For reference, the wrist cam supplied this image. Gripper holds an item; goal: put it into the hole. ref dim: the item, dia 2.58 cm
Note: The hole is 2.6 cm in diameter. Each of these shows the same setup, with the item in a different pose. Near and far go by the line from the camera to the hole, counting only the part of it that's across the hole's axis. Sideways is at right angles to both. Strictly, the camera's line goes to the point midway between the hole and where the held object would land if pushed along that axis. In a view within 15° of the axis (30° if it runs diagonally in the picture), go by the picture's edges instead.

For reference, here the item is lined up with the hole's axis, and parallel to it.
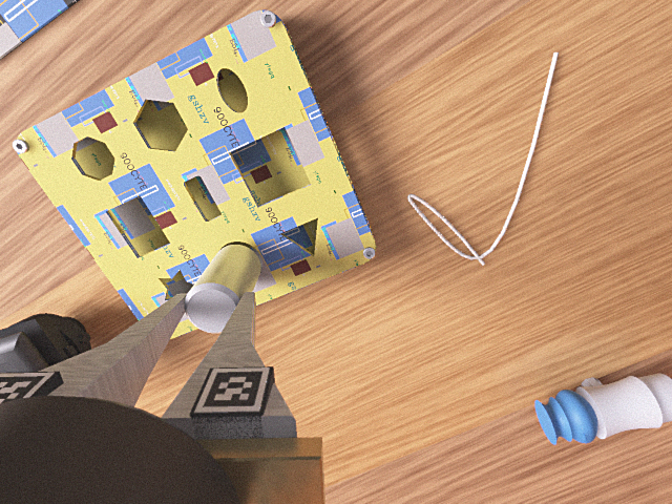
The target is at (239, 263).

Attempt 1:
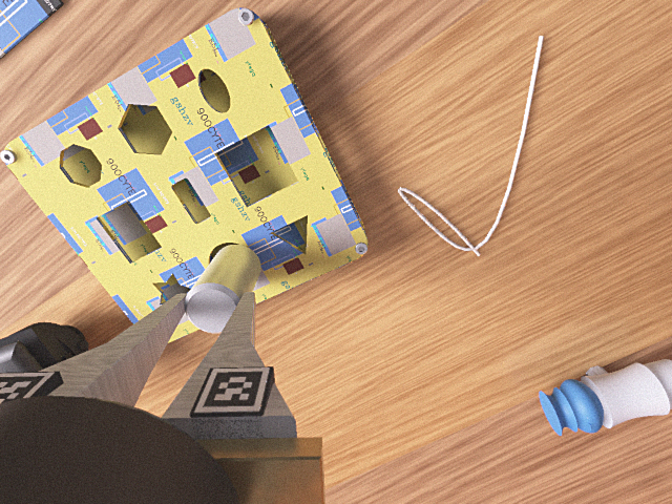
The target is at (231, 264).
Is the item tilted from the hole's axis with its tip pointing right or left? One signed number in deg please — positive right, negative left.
0
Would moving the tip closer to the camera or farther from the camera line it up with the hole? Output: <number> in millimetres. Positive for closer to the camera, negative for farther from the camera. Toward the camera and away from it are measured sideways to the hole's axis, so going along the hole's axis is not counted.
-2
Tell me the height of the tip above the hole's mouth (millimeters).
1 mm

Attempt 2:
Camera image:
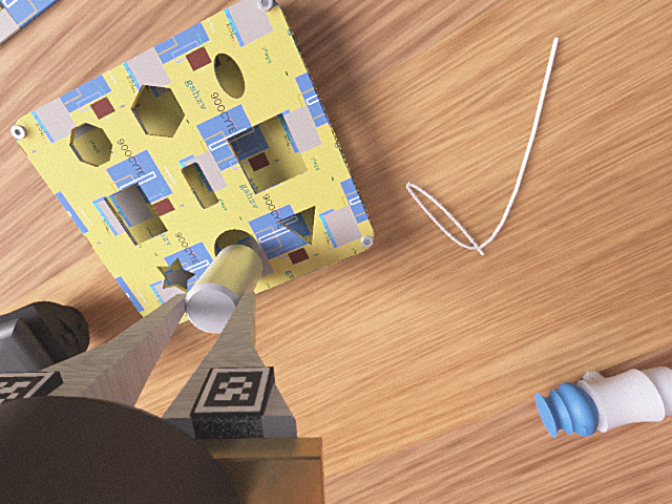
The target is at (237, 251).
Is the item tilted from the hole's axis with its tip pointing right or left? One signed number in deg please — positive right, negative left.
1
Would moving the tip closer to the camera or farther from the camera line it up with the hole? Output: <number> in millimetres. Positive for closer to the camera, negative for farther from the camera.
4
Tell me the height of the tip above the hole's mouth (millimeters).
4 mm

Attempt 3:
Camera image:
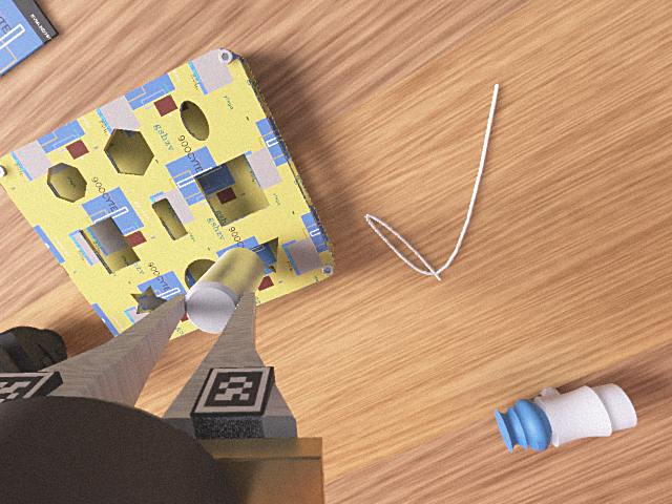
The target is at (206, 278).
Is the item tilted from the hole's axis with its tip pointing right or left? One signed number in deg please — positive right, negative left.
3
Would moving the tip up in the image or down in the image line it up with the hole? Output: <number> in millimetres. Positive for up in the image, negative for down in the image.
-12
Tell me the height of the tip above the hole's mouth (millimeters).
11 mm

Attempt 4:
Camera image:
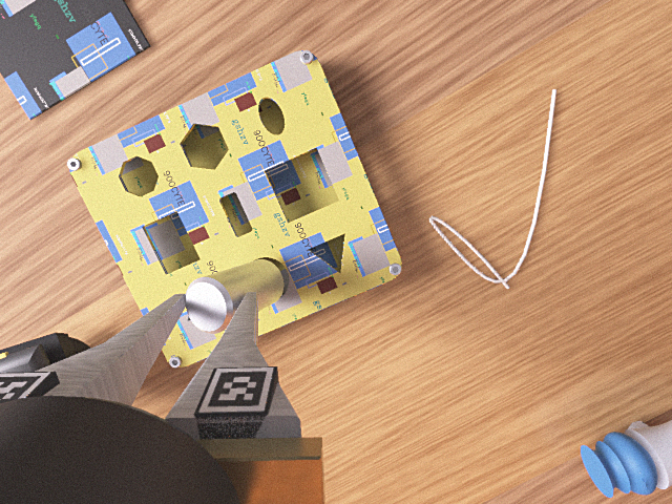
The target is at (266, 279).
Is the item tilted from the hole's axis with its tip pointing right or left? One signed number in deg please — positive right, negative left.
21
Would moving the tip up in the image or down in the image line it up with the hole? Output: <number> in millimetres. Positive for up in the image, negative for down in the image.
0
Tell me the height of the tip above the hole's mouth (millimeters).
4 mm

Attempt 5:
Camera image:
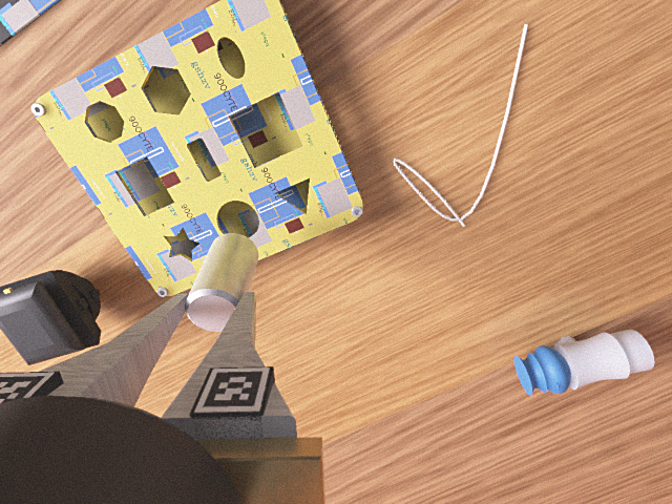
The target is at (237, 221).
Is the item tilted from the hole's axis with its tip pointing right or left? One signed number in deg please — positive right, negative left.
-1
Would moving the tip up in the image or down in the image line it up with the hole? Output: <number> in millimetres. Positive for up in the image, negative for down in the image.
8
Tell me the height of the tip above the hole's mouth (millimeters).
29 mm

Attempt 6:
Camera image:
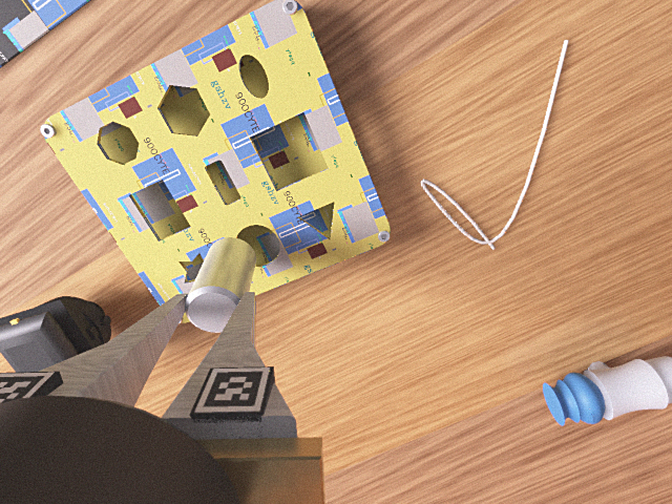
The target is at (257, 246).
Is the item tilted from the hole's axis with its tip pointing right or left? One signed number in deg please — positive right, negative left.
-7
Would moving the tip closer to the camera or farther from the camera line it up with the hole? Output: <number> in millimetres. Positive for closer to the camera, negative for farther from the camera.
7
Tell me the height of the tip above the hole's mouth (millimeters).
12 mm
